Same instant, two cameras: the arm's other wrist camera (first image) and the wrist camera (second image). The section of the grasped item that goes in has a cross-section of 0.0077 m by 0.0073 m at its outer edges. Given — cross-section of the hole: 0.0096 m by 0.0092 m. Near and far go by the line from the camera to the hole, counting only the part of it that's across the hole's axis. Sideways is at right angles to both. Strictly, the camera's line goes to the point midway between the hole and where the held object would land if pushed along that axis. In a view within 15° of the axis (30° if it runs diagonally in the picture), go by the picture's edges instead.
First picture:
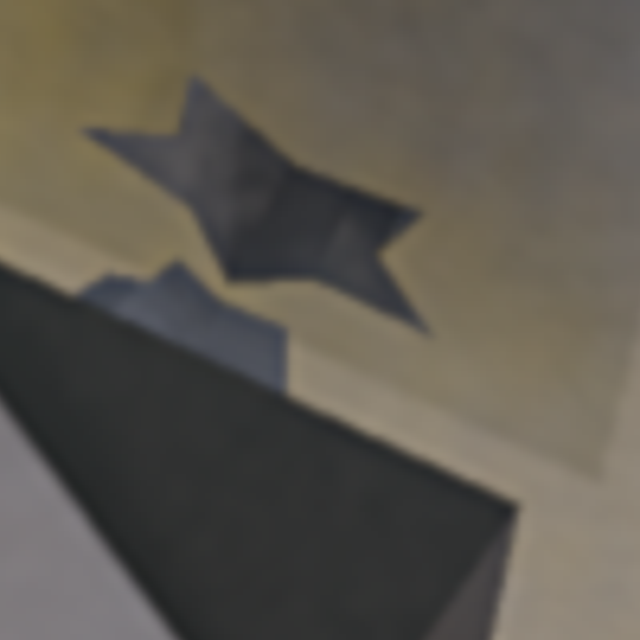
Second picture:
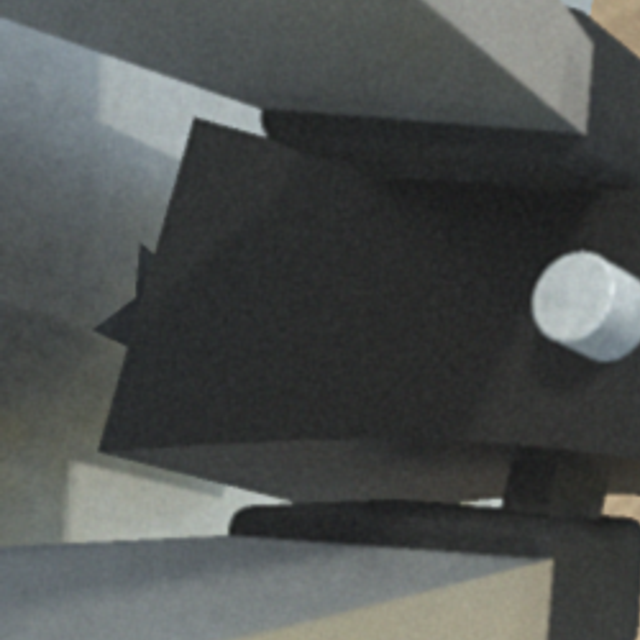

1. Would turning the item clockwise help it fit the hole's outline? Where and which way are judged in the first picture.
No.

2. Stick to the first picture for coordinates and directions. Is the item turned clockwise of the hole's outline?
Yes.

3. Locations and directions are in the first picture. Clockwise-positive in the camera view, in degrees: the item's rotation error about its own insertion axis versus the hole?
6°
